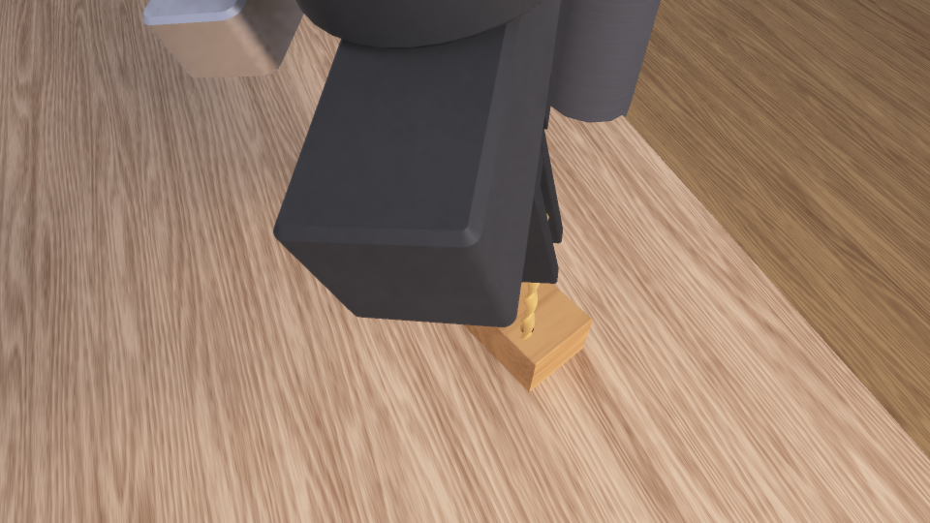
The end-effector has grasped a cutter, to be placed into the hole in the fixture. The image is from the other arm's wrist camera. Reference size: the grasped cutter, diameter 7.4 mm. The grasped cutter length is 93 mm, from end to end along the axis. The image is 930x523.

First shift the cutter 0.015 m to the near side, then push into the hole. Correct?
No. That move goes the wrong way. Swing the cutter's upper end 3° right, pivoting on its lower end. Move the cutter 0.015 m to the far side. Then push it straight in.
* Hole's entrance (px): (526, 328)
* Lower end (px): (526, 335)
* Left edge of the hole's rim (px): (520, 326)
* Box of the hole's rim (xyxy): [520, 322, 533, 334]
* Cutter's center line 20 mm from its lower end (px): (528, 314)
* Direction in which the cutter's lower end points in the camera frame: [0.01, 0.63, 0.78]
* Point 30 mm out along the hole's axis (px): (532, 298)
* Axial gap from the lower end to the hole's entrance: 0.017 m
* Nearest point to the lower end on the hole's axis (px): (530, 312)
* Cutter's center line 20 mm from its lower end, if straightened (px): (530, 315)
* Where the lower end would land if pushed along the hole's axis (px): (522, 351)
